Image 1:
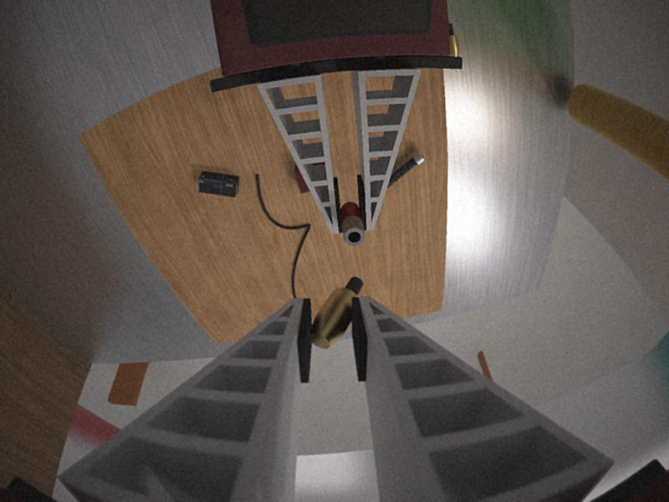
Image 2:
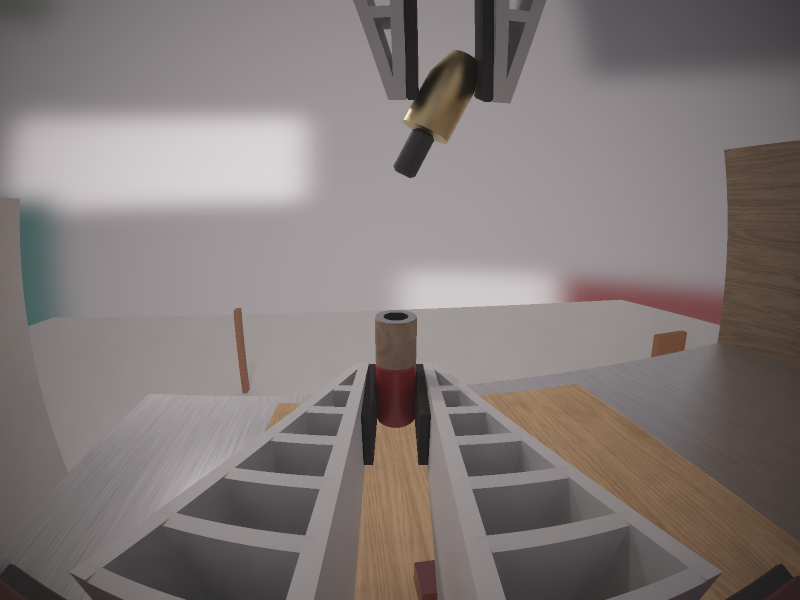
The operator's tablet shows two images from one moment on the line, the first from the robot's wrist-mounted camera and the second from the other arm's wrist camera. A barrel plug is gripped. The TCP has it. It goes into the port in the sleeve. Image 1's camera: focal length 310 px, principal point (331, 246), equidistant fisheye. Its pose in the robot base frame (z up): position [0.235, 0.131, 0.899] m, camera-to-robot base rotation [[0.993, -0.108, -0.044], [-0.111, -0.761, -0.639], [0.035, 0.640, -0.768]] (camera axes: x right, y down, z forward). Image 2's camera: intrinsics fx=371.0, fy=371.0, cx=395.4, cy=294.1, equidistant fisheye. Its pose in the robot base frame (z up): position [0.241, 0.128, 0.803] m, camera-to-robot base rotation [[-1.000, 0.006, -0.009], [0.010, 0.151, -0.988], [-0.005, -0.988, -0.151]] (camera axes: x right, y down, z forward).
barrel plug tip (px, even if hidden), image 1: (357, 281)
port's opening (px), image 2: (395, 316)
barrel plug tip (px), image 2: (402, 174)
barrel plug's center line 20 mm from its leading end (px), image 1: (335, 316)
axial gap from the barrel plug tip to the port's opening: 33.7 mm
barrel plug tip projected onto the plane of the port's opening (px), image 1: (351, 236)
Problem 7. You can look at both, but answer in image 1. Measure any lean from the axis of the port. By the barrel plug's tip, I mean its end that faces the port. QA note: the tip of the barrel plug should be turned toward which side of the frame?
Left
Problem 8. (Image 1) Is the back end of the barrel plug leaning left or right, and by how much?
Left, 27°
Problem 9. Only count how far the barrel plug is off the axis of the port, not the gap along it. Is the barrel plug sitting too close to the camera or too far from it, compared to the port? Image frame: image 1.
Too close
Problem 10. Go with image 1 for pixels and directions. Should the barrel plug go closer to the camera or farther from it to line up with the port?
Farther
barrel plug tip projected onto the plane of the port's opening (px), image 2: (402, 317)
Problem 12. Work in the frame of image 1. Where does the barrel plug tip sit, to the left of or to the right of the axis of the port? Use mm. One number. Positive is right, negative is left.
-1.5
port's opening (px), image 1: (354, 237)
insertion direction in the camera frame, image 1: [-0.02, -0.54, 0.84]
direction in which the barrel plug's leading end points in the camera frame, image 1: [0.43, -0.52, 0.73]
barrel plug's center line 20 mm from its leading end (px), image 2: (442, 98)
